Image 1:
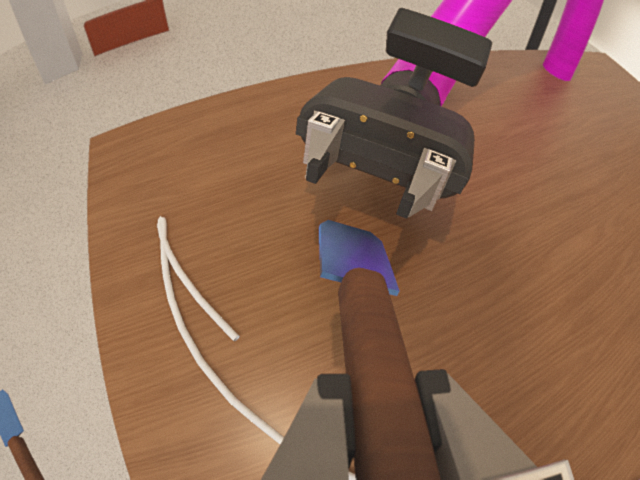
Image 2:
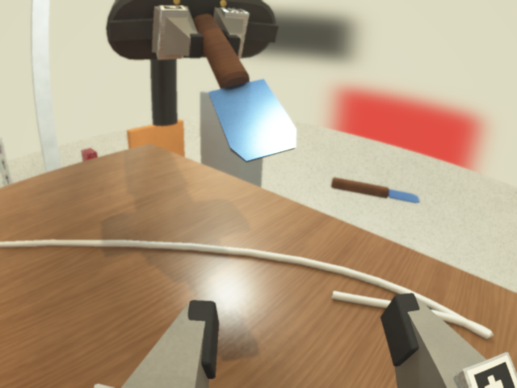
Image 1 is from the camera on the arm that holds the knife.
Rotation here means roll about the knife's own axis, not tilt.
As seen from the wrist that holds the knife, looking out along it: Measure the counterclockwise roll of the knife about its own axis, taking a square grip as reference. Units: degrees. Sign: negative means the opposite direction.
-15.9
